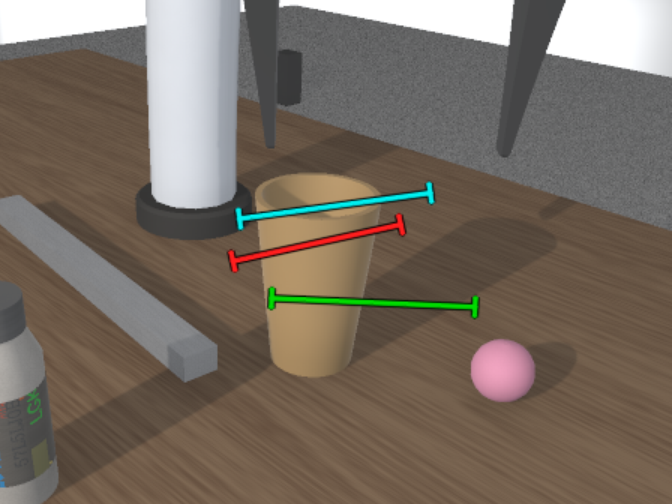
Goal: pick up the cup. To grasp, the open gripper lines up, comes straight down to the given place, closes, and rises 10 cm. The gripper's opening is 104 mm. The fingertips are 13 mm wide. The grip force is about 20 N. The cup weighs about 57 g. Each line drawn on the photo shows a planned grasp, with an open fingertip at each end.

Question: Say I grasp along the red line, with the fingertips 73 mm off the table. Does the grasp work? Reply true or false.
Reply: true
